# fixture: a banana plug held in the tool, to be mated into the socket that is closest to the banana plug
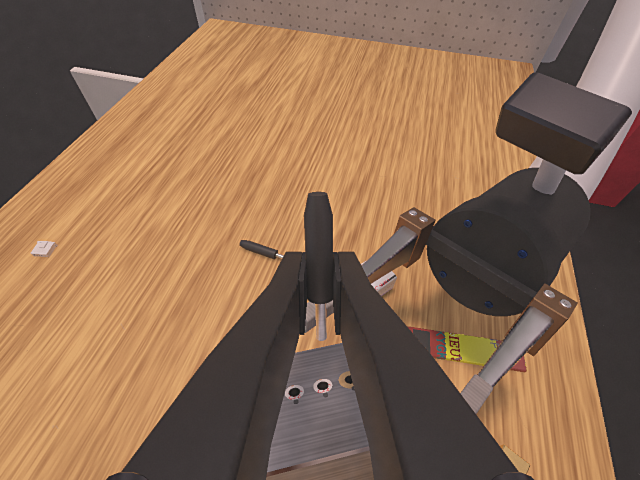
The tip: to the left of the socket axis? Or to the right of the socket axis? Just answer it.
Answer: right

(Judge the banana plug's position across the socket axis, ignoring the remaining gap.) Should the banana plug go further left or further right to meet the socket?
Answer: left

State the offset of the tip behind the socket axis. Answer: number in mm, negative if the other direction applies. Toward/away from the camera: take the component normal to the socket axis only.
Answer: +1.7

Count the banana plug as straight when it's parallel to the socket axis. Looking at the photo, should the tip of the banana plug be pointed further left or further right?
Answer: It should be pointed further right.

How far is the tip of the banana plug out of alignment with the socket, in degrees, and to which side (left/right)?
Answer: 4.4 degrees, left

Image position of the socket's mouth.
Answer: [322, 385]

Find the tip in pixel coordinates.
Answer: [321, 338]

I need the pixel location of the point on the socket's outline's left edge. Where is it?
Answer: [316, 386]

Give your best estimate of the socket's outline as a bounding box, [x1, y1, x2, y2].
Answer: [316, 381, 328, 390]

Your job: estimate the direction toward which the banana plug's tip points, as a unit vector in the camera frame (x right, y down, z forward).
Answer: [0.02, 0.94, 0.35]

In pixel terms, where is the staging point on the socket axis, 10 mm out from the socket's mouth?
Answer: [320, 365]

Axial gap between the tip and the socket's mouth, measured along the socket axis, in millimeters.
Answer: 20.9 mm

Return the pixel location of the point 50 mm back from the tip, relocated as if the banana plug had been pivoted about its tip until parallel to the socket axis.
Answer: [306, 213]

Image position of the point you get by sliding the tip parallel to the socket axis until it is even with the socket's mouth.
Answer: [326, 382]

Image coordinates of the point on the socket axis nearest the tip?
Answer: [317, 342]
